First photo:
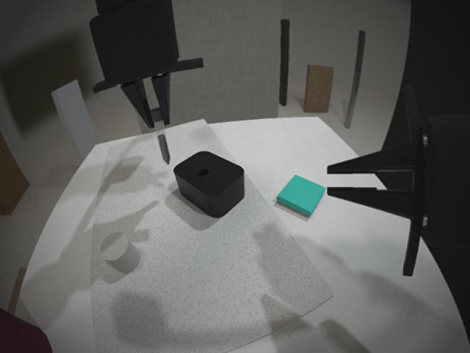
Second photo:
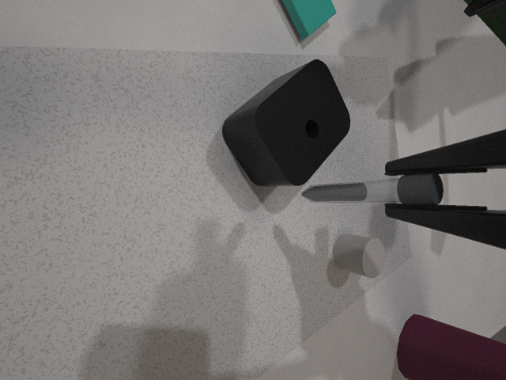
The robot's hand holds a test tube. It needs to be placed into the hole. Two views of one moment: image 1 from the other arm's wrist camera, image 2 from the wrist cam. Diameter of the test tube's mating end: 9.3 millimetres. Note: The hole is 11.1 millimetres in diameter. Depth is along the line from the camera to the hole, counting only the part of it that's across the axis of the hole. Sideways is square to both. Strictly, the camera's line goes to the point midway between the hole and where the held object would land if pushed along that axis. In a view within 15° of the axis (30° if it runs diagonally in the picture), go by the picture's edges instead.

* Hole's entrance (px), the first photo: [203, 172]
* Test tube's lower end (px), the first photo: [168, 164]
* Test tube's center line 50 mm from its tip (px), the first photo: [158, 123]
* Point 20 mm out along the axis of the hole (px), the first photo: [200, 156]
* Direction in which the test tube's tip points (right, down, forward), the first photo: [0.00, 0.75, 0.66]
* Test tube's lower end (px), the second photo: [302, 194]
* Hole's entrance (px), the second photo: [312, 129]
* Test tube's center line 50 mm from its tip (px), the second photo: [393, 190]
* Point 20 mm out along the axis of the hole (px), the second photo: [341, 122]
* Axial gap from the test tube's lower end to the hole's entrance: 0.006 m
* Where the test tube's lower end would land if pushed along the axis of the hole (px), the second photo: [294, 194]
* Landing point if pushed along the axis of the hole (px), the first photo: [169, 168]
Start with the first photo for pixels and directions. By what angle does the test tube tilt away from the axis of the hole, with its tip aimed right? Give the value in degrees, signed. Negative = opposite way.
-3
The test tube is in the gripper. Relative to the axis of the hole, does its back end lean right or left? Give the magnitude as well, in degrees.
Right, 3 deg
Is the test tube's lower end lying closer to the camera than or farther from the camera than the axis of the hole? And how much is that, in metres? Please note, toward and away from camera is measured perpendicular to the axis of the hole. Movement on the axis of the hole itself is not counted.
Farther, 0.022 m
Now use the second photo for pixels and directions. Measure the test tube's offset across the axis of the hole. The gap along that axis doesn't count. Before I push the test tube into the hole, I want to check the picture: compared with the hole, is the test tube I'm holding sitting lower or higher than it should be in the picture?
lower
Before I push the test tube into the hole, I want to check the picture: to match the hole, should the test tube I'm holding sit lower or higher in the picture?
higher
